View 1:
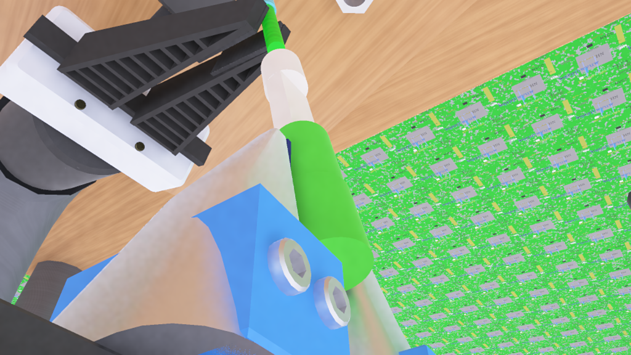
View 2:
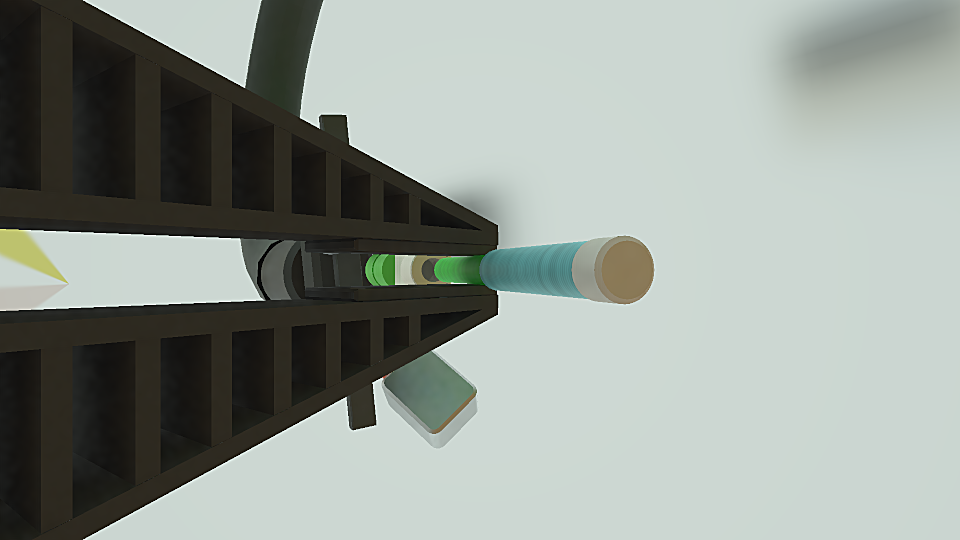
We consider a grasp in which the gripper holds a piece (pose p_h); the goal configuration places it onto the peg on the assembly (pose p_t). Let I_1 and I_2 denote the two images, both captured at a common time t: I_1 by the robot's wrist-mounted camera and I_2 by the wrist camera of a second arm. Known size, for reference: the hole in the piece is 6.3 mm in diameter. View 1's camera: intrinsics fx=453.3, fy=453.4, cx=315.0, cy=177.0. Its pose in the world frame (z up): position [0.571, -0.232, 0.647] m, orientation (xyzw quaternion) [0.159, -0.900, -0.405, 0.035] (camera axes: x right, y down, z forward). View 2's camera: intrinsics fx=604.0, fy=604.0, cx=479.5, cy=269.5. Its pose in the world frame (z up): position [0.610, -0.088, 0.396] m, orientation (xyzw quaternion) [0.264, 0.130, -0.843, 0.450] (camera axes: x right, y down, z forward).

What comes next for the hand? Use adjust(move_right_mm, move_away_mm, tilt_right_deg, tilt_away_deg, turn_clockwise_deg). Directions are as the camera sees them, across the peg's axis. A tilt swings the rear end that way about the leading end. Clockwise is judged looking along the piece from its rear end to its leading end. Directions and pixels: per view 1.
adjust(0.0, 0.0, 0, 0, 0)

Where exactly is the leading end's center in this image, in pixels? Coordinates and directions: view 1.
(280, 67)

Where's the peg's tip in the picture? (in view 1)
(276, 50)

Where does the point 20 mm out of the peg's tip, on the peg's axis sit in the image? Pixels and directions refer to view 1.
(283, 78)

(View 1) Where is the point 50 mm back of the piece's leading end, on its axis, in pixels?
(306, 168)

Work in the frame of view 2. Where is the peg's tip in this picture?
(446, 270)

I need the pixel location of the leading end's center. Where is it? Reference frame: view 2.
(433, 270)

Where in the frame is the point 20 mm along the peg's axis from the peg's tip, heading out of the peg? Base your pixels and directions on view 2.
(427, 270)

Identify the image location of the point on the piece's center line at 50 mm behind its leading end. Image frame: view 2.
(398, 270)

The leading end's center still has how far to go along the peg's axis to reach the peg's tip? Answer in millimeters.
12.8 mm

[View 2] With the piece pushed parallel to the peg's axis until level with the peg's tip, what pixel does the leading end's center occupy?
(446, 270)

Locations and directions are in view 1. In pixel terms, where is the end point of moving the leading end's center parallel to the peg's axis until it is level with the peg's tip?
(276, 50)
